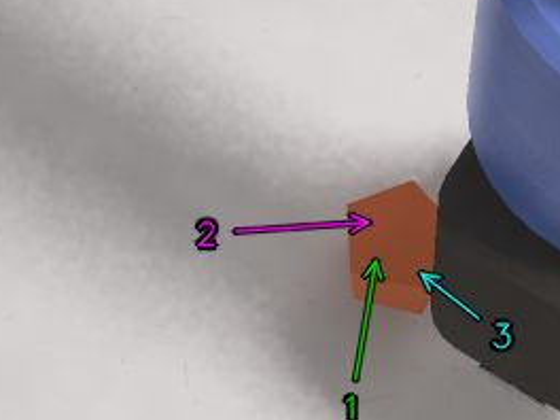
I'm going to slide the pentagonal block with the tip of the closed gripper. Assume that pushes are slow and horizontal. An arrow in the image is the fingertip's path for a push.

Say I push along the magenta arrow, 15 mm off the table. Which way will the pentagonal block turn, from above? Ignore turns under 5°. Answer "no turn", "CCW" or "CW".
CW

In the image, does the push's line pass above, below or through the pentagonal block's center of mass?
Above it

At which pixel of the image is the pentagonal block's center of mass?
[398, 248]

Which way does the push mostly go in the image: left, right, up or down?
right

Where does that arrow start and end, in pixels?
From [235, 231] to [368, 222]
